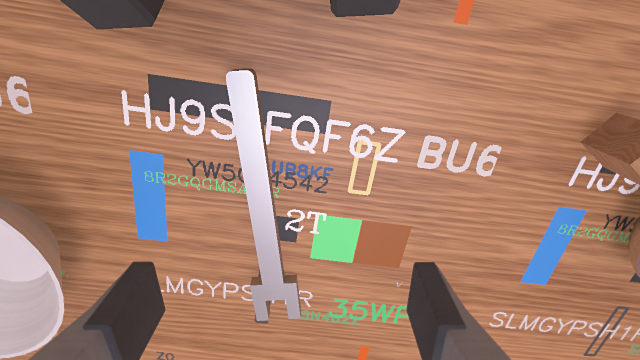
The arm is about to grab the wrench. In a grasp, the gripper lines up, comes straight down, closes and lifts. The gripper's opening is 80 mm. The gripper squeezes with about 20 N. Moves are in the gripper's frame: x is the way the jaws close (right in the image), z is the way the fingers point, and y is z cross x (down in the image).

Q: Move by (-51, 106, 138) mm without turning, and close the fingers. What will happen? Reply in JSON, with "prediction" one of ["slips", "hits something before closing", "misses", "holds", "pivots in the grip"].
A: {"prediction": "misses"}

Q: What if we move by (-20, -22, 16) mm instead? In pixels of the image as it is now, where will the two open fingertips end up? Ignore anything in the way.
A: (107, 203) and (345, 204)

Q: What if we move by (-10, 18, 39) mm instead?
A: (182, 255) and (360, 256)

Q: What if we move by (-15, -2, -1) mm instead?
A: (109, 283) and (363, 283)

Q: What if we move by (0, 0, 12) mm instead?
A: (174, 263) and (401, 263)

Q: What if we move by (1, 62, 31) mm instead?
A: (213, 340) and (379, 340)

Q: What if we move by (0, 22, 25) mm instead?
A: (196, 284) and (388, 284)

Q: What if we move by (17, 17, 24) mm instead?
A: (236, 276) and (431, 276)
